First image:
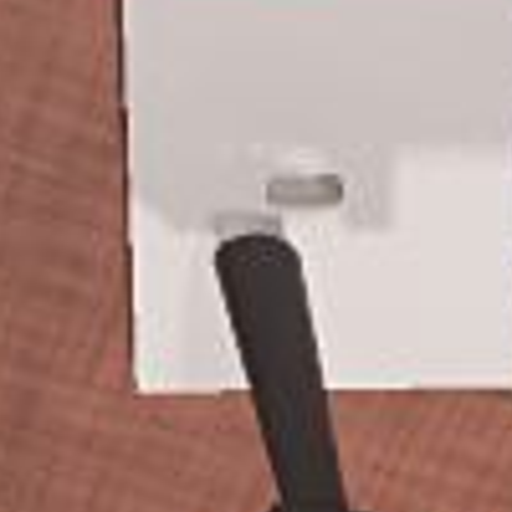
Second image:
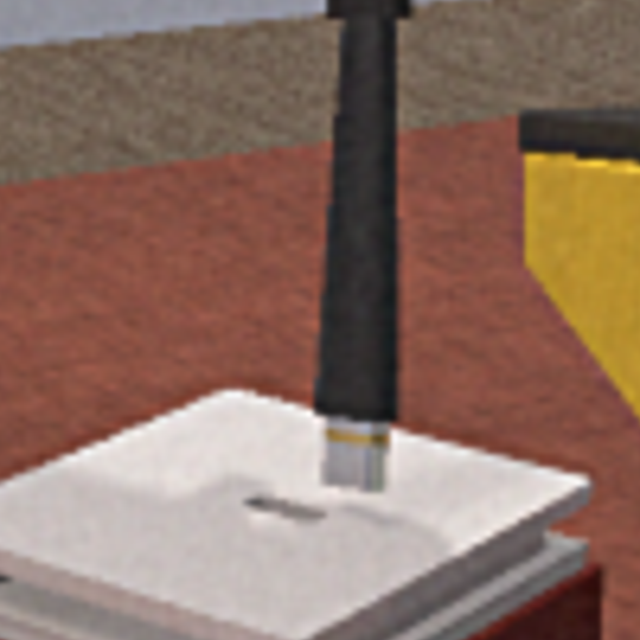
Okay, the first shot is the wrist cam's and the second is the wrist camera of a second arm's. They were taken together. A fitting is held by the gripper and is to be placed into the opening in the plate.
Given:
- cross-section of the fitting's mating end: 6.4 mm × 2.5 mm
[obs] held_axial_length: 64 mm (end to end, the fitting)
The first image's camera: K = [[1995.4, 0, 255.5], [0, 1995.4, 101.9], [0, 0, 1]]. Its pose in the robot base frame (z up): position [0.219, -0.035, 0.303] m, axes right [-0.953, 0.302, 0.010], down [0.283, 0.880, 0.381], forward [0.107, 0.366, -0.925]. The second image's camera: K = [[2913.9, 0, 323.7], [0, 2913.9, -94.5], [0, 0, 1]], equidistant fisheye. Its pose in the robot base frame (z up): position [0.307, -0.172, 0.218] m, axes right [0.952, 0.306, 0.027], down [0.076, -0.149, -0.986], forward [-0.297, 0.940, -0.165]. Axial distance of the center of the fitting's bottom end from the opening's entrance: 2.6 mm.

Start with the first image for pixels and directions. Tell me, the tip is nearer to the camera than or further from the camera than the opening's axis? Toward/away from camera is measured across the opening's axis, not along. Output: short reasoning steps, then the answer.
The first image: tip at (248, 222), opening at (304, 191)
The second image: tip at (353, 487), opening at (285, 508)
Let g be the gap along the axis, d the offset away from the first image's camera, and s the offset to the right in the first image
s ≈ -5.5 mm
In the first image it looks 2.5 mm out along the axis: 0.42 g + 0.91 d + 0.03 s = 2.5
In the second image it looks 1.9 mm out along the axis: 0.93 g + 0.31 d + 0.2 s = 1.9
Solving: g = 2.7 mm, d = 1.7 mm
So: Further
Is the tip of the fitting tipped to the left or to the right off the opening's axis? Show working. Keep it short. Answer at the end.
Tip at (248, 222)
30 mm back along its center line: (300, 442)
If it were straight, that would be at (250, 384)
The difference has a component of 46.7 px to the right
At about 12.25 px/mm, that's 46.7 / 12.25 = 3.8 mm
Its rear end leans asin(3.8 / 30) = 7° that way, so its tip points to the left
So: Left
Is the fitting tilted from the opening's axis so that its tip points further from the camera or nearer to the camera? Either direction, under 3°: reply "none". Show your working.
Tip at (248, 222)
30 mm back along its center line: (300, 442)
If it were straight, that would be at (250, 384)
The difference has a component of 65.7 px further from the camera
At about 10.59 px/mm, that's 65.7 / 10.59 = 6.2 mm
Its rear end leans asin(6.2 / 30) = 12° that way, so its tip points nearer to the camera
So: Nearer
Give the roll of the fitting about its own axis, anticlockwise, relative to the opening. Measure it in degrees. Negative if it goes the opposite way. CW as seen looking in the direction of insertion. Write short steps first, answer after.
Across its tip, its midline runs from (216, 217) to (279, 227)
Matched to the opening, that would run from (214, 225) to (281, 219)
So it's rolled about 17° clockwise
So: -17
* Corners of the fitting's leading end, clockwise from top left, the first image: (220, 206), (283, 217), (275, 237), (212, 227)
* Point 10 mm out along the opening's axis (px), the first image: (308, 237)
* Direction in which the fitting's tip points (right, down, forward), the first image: [-0.15, -0.55, 0.82]
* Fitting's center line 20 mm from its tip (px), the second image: (361, 245)
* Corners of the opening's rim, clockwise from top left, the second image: (239, 504), (262, 493), (332, 513), (309, 524)
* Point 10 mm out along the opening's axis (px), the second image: (288, 395)
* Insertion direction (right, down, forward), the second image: [-0.03, 0.99, 0.17]
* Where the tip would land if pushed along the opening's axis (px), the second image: (353, 517)
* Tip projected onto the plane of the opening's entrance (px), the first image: (248, 210)
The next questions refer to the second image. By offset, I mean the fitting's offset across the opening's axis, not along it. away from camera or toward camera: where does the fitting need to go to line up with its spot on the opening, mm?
away from camera, 1.5 mm
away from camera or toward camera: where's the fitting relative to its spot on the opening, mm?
toward camera, 1.5 mm
